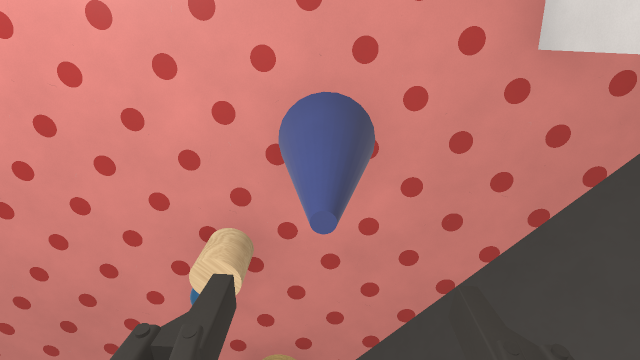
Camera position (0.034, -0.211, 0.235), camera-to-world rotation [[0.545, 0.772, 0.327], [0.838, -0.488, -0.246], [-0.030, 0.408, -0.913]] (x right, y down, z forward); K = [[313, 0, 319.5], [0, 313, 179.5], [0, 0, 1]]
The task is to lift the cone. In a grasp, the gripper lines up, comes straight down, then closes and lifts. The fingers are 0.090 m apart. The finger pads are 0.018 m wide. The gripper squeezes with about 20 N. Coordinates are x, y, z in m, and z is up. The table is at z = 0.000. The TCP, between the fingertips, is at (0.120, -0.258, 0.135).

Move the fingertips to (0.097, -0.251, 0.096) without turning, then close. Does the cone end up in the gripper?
Yes.
